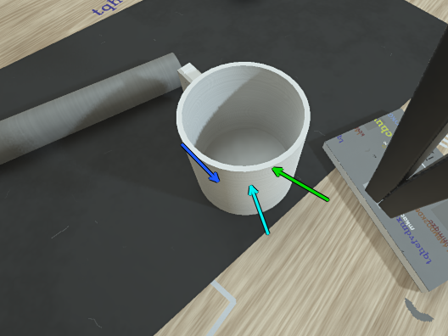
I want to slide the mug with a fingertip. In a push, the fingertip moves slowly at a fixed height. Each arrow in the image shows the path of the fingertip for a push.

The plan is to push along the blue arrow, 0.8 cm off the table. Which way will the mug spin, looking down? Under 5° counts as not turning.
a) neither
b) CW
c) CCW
c
